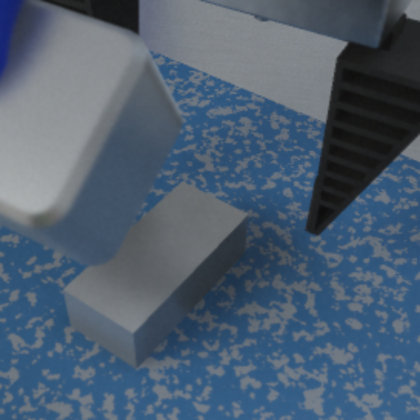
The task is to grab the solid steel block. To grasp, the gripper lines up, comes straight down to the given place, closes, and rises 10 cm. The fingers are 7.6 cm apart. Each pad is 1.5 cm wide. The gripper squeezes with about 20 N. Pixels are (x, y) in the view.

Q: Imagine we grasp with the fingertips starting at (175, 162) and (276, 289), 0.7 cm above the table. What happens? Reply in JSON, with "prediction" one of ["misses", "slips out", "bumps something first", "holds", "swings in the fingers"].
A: {"prediction": "slips out"}
